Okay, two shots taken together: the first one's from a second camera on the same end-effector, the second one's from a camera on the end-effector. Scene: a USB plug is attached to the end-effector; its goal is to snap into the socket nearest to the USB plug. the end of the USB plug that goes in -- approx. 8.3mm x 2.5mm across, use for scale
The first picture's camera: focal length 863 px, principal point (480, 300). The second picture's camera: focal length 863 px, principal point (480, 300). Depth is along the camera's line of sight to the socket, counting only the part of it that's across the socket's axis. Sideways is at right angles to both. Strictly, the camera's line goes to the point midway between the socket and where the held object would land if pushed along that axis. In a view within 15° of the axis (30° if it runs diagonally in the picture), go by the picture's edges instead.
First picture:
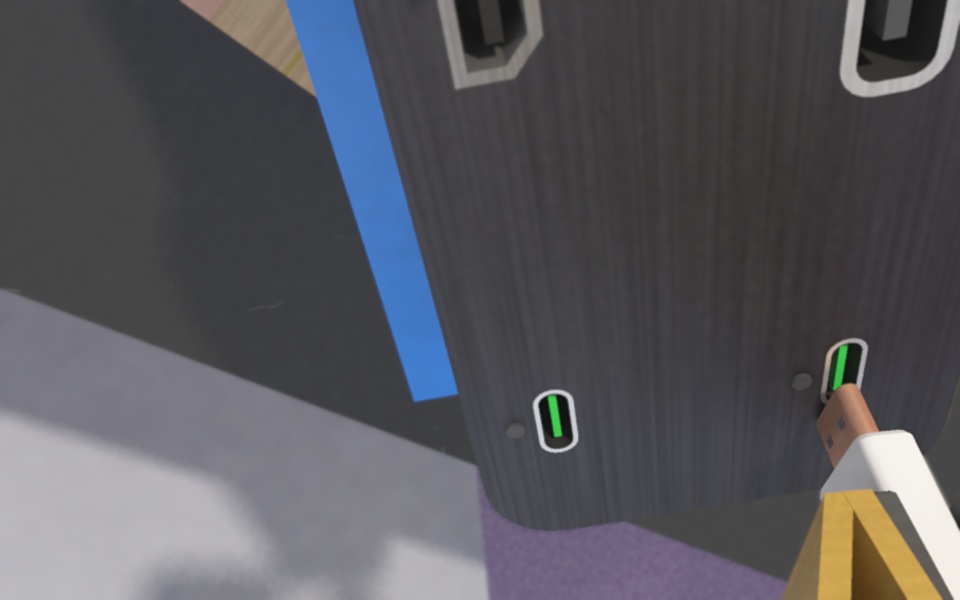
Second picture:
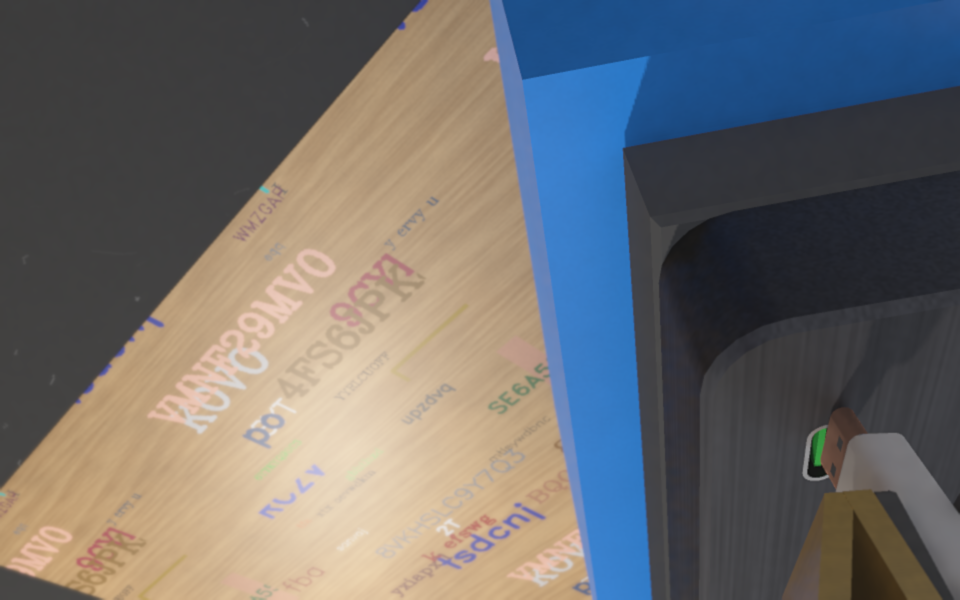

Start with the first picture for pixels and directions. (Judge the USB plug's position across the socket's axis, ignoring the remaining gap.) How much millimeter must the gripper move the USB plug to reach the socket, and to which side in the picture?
2 mm to the right
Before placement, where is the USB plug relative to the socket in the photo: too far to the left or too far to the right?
It's too far to the left.
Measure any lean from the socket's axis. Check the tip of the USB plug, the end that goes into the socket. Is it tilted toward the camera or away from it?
Toward the camera
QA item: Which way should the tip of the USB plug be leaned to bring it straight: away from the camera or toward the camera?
The tip should be leaned 9° away from the camera.
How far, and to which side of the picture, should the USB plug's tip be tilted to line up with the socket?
4° to the left
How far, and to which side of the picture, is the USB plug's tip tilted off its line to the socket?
4° to the right
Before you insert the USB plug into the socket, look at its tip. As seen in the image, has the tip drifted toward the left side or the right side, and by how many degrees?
The right side, 4 degrees
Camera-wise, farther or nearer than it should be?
Farther
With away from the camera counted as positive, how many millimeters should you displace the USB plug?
-3 mm
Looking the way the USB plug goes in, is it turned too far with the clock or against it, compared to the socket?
With it
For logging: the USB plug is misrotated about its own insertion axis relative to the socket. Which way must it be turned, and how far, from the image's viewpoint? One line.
counterclockwise 9 degrees
